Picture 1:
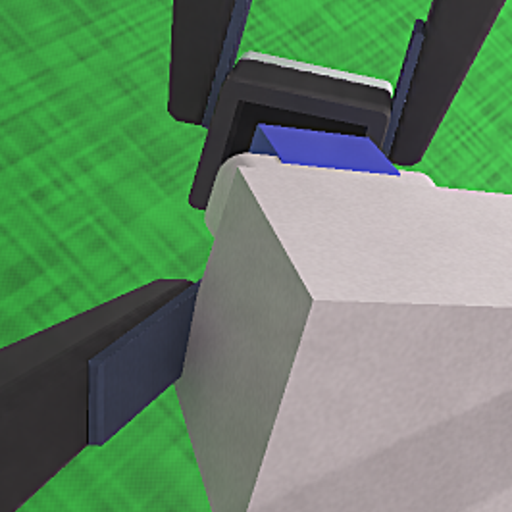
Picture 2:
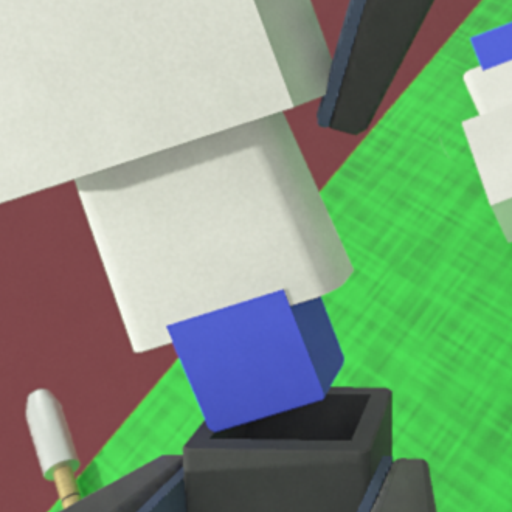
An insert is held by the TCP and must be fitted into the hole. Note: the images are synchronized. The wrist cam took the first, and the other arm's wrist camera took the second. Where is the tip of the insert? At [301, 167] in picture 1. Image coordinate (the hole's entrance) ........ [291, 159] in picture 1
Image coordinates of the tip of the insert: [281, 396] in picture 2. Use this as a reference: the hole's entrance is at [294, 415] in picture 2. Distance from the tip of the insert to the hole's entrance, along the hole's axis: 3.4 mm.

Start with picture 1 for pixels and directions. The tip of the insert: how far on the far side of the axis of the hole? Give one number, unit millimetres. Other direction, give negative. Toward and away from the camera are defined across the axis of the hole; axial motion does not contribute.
0.1
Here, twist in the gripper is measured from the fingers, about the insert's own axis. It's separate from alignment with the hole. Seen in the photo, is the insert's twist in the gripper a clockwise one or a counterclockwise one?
It's a clockwise twist.
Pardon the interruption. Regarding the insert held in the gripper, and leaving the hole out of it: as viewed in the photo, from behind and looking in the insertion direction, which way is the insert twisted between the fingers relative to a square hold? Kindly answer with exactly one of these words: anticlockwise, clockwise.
clockwise
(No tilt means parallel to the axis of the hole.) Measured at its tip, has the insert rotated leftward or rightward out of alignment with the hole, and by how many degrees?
Leftward, 19.1°
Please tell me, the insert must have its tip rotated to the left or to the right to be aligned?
To the right.
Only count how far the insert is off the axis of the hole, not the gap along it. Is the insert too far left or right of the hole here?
right
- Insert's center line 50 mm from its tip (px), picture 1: [383, 285]
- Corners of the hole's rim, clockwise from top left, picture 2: [244, 392], [371, 394], [351, 441], [209, 438]
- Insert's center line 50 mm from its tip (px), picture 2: [175, 131]
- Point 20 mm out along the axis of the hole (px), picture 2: [291, 308]
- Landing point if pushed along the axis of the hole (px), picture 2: [282, 414]
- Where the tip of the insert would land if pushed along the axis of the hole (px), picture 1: [303, 162]
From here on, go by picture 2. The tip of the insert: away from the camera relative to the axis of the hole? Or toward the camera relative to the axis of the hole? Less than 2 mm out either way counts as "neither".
neither
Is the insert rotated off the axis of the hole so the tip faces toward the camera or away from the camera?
Toward
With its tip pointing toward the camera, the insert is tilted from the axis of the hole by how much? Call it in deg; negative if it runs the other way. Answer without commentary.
5.8
